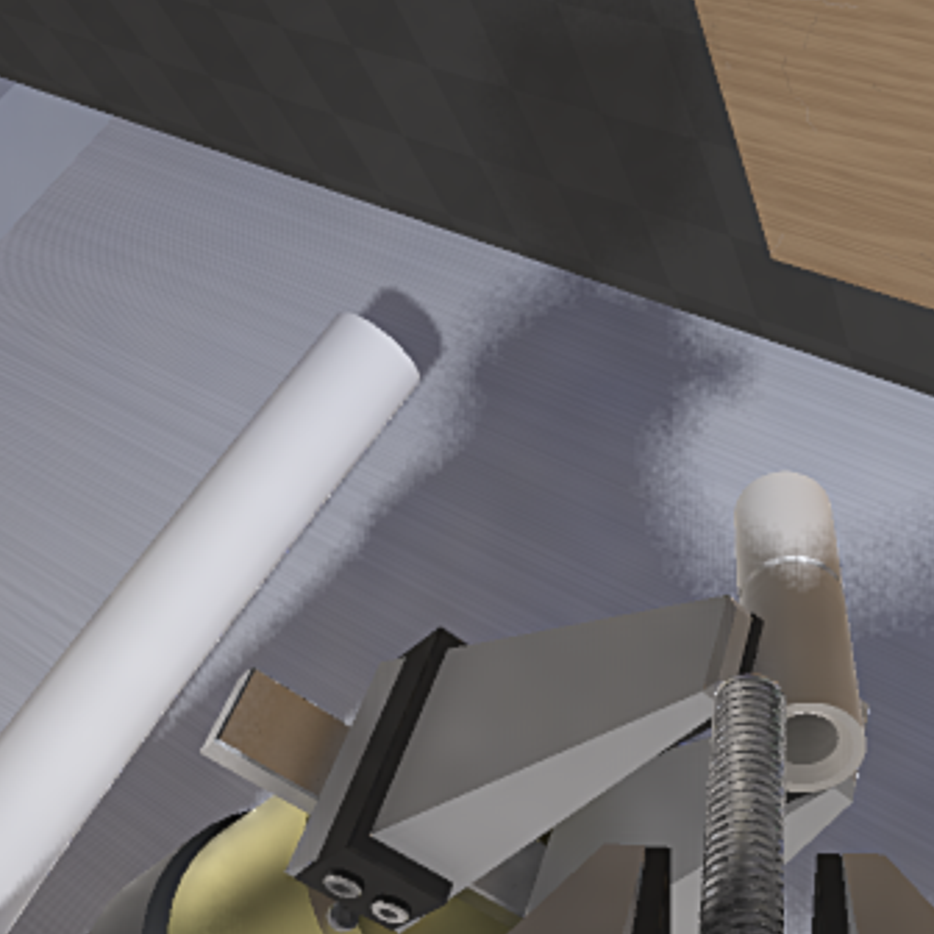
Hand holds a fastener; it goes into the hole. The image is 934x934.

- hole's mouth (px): (805, 748)
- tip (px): (749, 698)
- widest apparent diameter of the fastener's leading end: 71 px
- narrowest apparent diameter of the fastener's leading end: 52 px
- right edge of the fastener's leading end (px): (785, 697)
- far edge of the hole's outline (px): (807, 774)
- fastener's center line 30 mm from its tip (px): (741, 917)
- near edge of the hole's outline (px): (803, 723)
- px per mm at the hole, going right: 8.2
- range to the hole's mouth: 16.4 cm
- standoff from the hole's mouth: 10.4 mm
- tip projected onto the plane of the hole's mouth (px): (746, 640)
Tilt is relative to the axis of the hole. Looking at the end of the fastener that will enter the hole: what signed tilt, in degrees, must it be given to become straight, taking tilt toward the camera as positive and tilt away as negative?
-2°
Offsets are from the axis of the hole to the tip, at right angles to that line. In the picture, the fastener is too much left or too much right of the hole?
Too much left
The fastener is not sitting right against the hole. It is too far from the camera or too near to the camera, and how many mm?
Too near to the camera, by 17.3 mm.
